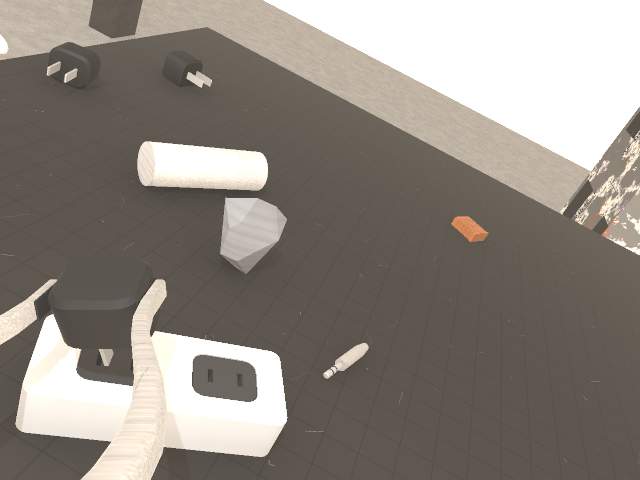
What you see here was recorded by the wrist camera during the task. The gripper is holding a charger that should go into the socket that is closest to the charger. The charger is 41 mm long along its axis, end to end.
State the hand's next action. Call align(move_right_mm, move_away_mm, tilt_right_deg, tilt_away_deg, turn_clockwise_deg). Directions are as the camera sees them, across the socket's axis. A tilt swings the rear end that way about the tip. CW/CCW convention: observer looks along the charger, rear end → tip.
align(-2.9, 3.7, 23, 2, -9)

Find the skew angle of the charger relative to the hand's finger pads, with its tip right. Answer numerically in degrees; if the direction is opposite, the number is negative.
0
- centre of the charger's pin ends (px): [125, 360]
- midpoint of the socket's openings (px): [117, 360]
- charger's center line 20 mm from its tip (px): [114, 322]
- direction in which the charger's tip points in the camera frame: [0.00, 0.81, 0.59]
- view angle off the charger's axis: 46°
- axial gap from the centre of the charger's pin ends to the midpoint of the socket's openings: 5.3 mm
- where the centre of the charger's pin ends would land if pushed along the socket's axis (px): [123, 369]
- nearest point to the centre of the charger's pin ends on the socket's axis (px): [120, 351]
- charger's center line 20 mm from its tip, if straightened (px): [137, 323]
